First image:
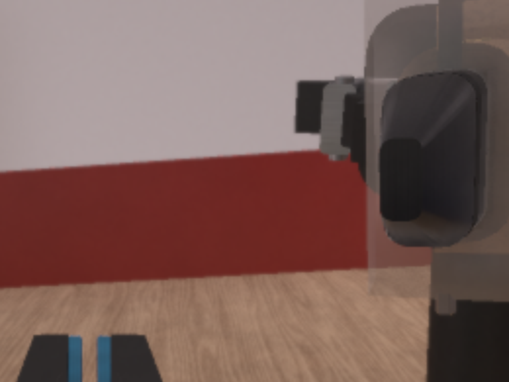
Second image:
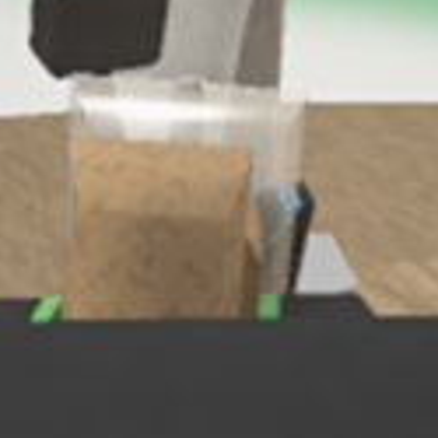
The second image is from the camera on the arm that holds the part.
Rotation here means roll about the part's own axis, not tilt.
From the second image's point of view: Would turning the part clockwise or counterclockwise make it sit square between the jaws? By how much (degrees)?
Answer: 6 degrees counterclockwise
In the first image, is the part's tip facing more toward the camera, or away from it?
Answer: toward
